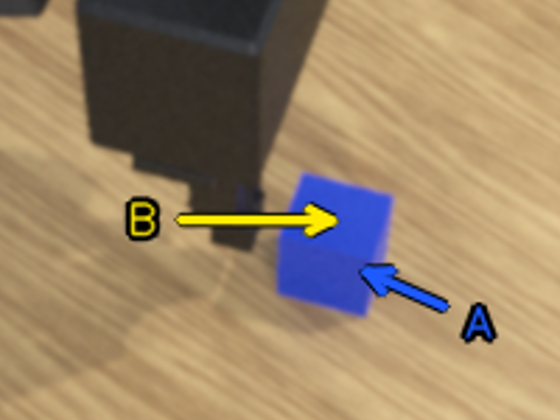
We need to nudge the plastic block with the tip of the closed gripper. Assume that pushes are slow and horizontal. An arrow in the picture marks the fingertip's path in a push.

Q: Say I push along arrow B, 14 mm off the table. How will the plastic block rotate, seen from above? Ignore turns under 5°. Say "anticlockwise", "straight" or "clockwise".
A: clockwise
